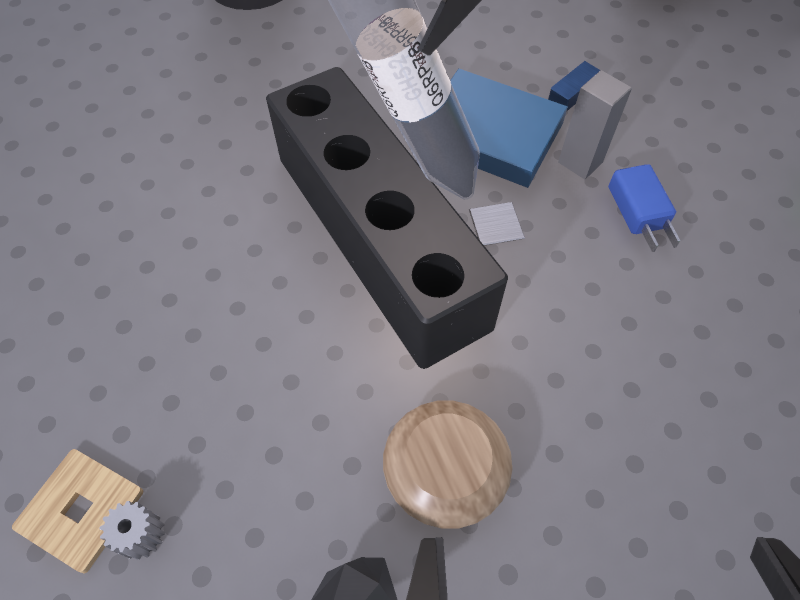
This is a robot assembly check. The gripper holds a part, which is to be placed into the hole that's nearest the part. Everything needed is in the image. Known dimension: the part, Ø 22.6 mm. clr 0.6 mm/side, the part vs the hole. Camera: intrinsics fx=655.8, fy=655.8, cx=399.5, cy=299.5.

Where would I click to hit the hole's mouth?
(438, 274)
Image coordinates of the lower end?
(467, 193)
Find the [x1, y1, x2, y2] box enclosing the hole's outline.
[411, 253, 464, 297]
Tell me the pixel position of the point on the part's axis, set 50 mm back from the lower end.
(422, 102)
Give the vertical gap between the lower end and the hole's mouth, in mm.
44.6 mm
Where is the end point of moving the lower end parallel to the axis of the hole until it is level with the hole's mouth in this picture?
(458, 255)
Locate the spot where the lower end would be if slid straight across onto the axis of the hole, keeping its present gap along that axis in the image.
(443, 214)
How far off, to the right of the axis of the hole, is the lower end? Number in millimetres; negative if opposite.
8.4
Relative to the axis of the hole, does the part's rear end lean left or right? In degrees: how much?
left, 23 deg
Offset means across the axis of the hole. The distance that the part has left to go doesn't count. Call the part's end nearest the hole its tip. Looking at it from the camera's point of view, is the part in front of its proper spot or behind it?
behind
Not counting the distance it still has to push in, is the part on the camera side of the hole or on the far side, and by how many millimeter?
On the far side, 11.7 mm.
